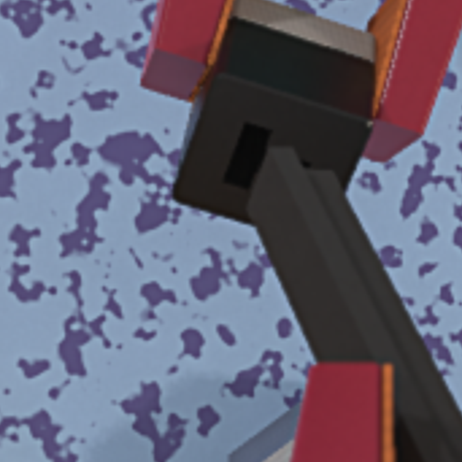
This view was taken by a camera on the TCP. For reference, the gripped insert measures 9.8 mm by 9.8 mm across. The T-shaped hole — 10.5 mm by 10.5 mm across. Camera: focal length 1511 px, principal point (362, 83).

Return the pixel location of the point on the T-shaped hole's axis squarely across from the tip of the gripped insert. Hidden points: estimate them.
(262, 221)

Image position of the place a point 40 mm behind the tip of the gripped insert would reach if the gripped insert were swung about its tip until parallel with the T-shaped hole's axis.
(265, 400)

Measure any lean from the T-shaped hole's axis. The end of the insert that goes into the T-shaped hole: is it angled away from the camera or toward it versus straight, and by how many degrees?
Toward the camera, 4°

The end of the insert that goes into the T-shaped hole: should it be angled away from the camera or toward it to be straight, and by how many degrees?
Away from the camera, 4°

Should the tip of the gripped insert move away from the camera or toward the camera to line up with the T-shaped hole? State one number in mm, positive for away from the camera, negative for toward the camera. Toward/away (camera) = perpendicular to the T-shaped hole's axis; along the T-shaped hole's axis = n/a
7.3

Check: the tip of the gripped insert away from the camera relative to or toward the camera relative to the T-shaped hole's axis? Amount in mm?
Toward, 7.3 mm

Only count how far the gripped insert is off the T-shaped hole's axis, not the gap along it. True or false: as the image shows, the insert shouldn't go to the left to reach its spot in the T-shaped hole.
False

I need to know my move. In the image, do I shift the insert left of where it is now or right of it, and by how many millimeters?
Left of it, 3.1 mm

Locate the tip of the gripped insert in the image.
(292, 177)

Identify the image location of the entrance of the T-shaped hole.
(270, 163)

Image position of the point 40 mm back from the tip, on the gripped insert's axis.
(411, 416)

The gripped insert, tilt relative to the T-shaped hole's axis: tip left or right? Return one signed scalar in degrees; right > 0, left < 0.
-23

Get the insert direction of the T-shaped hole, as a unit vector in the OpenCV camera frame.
[0.03, -0.52, 0.85]

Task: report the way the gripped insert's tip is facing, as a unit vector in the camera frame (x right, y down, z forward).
[-0.35, -0.59, 0.73]

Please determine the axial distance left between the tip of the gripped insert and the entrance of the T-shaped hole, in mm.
13.0 mm
